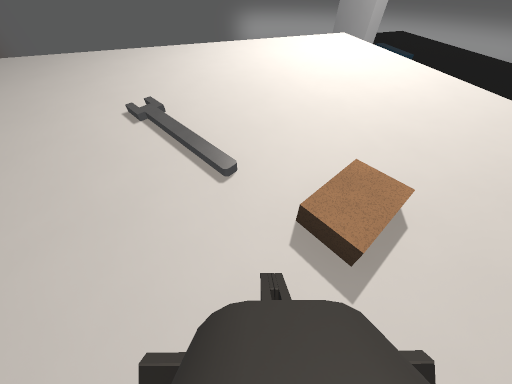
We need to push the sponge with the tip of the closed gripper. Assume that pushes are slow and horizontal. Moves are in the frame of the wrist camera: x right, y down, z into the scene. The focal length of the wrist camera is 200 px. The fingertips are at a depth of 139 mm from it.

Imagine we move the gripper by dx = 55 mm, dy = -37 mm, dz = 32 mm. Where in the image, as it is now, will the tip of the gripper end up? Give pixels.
(332, 226)

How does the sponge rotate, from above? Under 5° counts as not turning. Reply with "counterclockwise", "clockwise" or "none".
none
